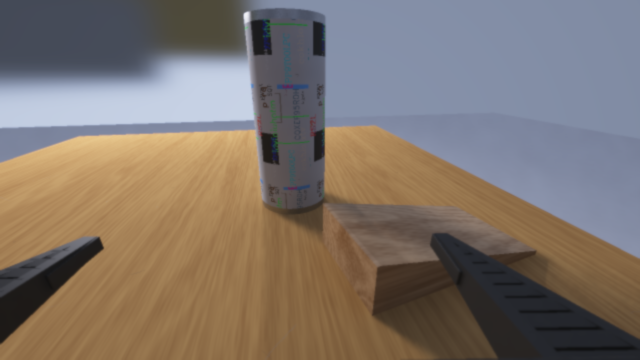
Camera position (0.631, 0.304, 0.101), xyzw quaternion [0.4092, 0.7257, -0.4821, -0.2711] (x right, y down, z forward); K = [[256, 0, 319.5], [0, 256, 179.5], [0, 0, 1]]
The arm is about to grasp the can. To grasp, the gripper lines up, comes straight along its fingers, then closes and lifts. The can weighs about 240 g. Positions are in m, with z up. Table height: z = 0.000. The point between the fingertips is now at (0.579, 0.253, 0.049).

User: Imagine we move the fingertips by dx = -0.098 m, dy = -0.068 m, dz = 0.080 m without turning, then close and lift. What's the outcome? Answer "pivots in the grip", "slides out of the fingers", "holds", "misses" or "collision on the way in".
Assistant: holds
